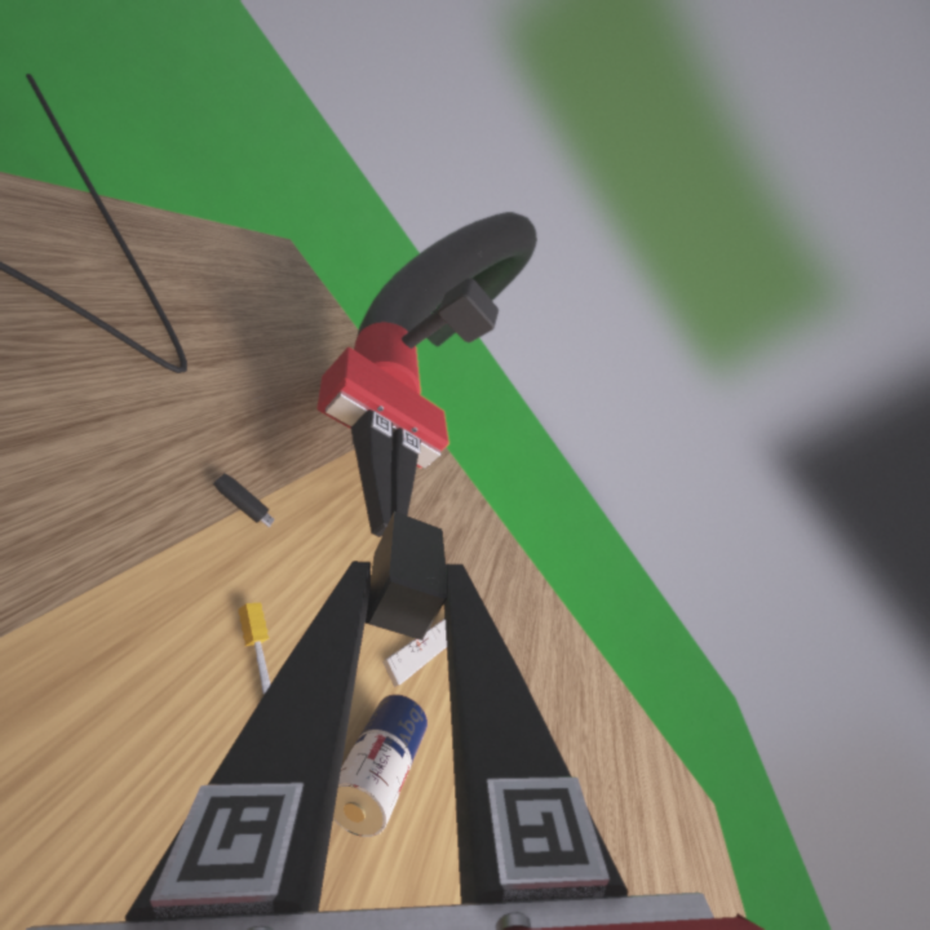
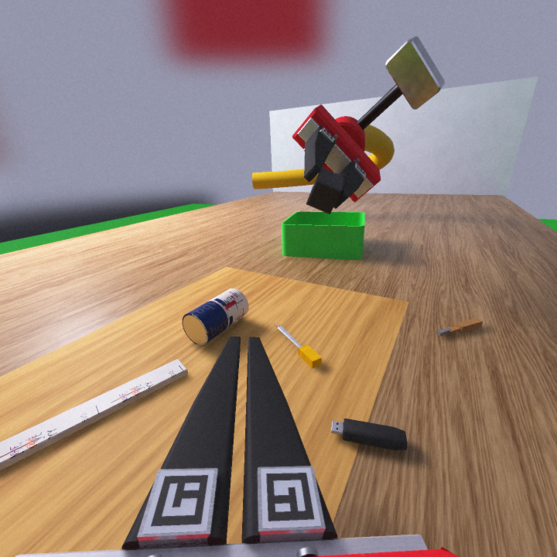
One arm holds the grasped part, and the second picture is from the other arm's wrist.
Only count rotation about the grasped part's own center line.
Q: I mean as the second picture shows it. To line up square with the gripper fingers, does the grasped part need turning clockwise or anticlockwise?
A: Clockwise

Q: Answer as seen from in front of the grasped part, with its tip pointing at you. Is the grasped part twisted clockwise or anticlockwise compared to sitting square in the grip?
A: Anticlockwise

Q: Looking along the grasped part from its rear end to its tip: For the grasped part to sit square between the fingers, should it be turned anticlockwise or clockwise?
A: Anticlockwise

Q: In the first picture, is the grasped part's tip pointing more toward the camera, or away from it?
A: Away
